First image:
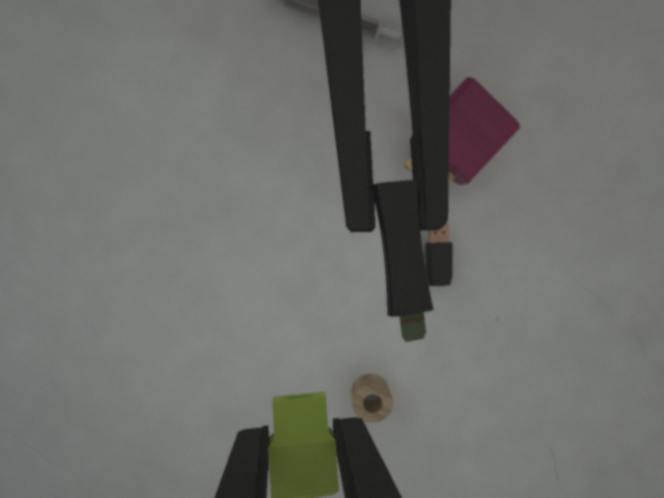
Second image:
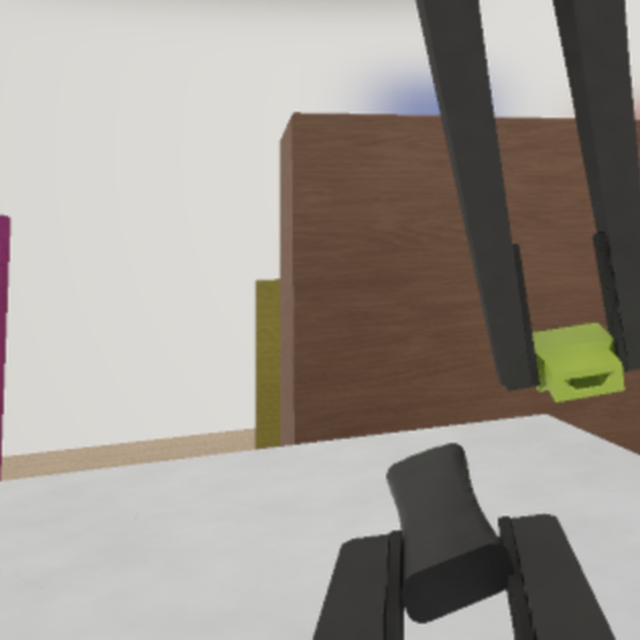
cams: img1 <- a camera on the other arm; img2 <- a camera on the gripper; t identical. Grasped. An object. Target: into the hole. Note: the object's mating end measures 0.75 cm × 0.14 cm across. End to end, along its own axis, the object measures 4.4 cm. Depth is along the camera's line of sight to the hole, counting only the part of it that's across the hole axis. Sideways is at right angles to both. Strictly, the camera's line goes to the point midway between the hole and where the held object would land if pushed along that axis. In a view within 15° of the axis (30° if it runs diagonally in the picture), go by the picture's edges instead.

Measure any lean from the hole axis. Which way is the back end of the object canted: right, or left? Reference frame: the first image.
It's canted left.
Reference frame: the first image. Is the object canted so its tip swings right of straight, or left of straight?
Right
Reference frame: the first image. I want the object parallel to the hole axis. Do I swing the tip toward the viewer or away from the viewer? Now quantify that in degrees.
6 deg toward
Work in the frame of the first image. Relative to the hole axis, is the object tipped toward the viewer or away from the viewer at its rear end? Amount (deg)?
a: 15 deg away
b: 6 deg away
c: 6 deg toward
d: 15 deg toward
c
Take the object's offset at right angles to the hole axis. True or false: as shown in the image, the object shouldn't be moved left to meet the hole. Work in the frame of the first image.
False
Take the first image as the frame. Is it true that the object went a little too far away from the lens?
Yes
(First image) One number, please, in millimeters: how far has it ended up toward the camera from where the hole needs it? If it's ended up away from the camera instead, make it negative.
-7.8 mm
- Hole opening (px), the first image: (299, 396)
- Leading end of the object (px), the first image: (413, 340)
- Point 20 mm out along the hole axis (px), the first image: (294, 318)
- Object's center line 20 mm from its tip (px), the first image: (405, 268)
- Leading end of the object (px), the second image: (422, 454)
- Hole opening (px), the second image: (588, 382)
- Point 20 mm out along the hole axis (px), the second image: (619, 424)
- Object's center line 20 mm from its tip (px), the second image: (435, 500)
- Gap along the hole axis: 11.2 mm
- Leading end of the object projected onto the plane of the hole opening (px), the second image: (420, 427)
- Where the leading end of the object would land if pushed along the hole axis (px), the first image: (417, 381)
